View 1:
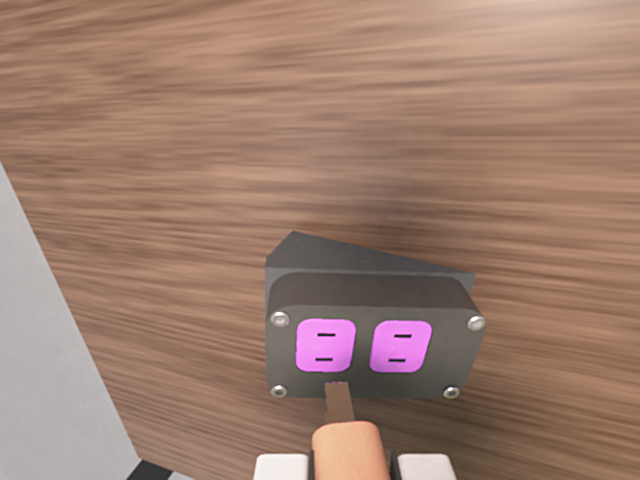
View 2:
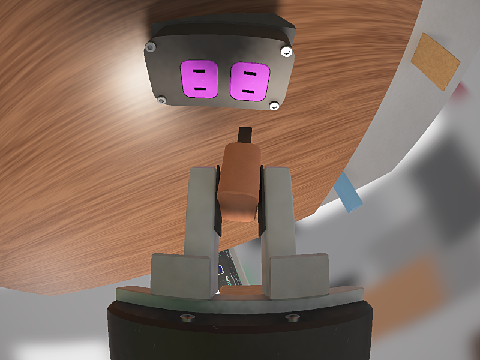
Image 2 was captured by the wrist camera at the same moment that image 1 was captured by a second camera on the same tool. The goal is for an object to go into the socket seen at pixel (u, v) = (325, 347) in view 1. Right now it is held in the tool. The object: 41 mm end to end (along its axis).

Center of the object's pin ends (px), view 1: (335, 398)
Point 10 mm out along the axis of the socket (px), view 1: (326, 368)
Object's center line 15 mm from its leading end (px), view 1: (343, 450)
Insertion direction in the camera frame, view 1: [-0.04, -0.49, 0.87]
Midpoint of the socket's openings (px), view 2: (249, 82)
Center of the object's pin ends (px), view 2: (245, 136)
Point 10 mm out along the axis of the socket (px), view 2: (248, 92)
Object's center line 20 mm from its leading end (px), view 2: (242, 168)
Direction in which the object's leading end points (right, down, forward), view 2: [0.09, -0.85, 0.52]
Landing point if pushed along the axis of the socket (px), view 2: (246, 99)
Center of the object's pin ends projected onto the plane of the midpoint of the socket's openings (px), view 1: (328, 322)
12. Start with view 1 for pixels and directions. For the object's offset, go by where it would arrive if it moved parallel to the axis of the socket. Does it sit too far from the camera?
No.
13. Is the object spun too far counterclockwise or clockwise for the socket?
Counterclockwise
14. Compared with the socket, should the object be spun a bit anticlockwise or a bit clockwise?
clockwise
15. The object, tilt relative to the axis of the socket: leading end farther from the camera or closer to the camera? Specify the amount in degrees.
0°
